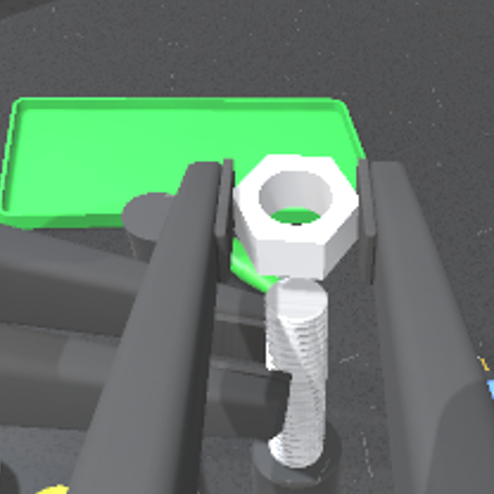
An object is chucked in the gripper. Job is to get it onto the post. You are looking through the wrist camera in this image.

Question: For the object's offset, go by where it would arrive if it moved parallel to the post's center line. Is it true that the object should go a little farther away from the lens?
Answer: No
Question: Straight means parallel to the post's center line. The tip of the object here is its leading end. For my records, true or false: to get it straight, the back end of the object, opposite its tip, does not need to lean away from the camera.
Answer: False
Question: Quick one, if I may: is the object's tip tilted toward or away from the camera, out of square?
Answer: Away
